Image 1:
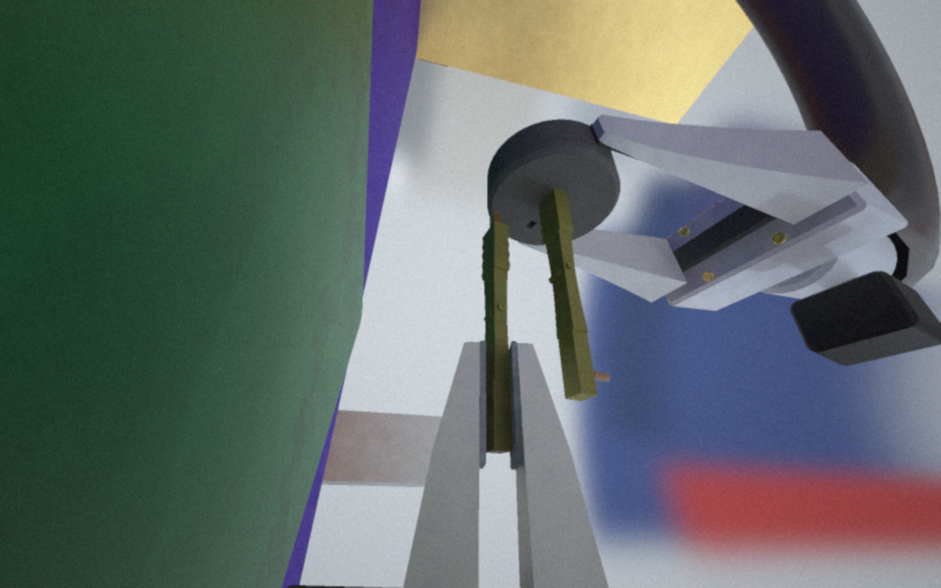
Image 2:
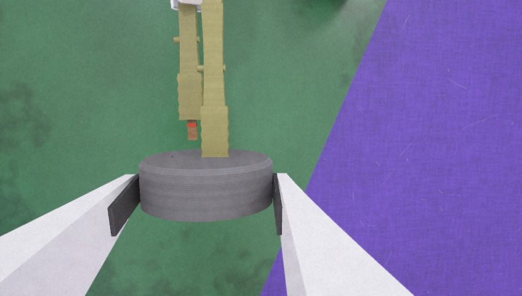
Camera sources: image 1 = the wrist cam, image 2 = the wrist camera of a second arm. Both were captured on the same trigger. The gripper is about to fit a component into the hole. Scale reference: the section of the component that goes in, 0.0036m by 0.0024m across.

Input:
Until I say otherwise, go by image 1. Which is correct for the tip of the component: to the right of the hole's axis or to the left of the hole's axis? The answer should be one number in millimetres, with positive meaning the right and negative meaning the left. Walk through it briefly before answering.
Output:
Leading end at (494, 214), hole at (531, 224)
Gap along the axis ≈ 4.2 mm
Pushed straight in, it lands at (494, 206)
Its miss has a component of 35.4 px to the left
Scale that way ≈ 2.65 px/mm
Offset = 35.4 / 2.65 = 13.4 mm
=> -13.4
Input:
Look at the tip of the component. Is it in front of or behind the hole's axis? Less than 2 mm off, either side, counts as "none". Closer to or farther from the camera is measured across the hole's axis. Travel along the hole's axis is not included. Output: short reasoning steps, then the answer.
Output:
Image 1: leading end at (494, 214), hole at (531, 224)
Image 2: leading end at (193, 139), hole at (177, 156)
Let g be the gap along the axis, d the offset away from image 1's camera, and s the offset to the right in image 1
s ≈ -13.4 mm
In image 1 it looks -5.4 mm out along the axis: 0.74 g + 0.67 d + 0.05 s = -5.4
In image 2 it looks 6.7 mm out along the axis: 0.99 g - 0.05 d - 0.15 s = 6.7
Solving: g = 4.1 mm, d = -11.6 mm
=> in front
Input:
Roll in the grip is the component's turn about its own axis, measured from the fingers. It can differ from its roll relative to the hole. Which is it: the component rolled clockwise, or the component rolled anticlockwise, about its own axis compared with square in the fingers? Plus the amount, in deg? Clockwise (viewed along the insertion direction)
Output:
clockwise, 22°
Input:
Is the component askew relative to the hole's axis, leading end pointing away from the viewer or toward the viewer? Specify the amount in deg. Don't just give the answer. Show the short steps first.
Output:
If it were straight, the component would be seen about 45° from end-on
It's seen about 46° from end-on
Its rear end leans 46 - 45 = 1° away from the viewer, so its leading end points toward the viewer
=> toward, 1°
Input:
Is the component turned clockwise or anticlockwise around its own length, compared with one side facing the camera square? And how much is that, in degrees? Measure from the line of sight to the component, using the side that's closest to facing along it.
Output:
Unclear from this view: probably between 36° clockwise and 2° anticlockwise. A closer look or another angle would help.
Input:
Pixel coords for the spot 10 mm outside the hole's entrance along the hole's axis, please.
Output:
(533, 244)
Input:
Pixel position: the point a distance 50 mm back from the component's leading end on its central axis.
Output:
(496, 343)
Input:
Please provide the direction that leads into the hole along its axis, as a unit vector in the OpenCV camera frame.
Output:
[0.02, -0.85, 0.52]
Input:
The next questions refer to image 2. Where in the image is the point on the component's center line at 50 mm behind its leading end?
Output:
(187, 13)
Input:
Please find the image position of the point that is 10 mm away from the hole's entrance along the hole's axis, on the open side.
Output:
(176, 129)
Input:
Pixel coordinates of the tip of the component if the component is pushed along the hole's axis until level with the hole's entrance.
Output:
(193, 149)
